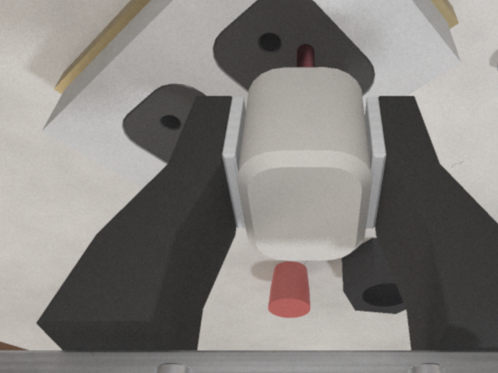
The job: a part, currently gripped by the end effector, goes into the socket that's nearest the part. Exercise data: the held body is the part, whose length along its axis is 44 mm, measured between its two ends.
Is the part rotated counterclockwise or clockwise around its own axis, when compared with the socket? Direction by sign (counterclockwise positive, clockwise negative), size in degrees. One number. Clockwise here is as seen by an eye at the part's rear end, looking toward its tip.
-41
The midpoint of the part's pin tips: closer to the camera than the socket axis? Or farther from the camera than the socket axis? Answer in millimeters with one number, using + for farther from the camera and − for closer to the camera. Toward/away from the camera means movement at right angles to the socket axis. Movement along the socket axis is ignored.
1
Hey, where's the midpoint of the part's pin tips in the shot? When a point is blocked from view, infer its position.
(306, 81)
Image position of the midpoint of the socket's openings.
(295, 66)
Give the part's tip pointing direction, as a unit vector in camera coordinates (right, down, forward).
[-0.01, -0.74, 0.67]
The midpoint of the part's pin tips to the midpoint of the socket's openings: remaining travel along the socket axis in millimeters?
5 mm
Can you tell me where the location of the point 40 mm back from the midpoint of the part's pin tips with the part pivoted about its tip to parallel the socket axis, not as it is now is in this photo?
(303, 201)
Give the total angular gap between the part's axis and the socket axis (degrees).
0°
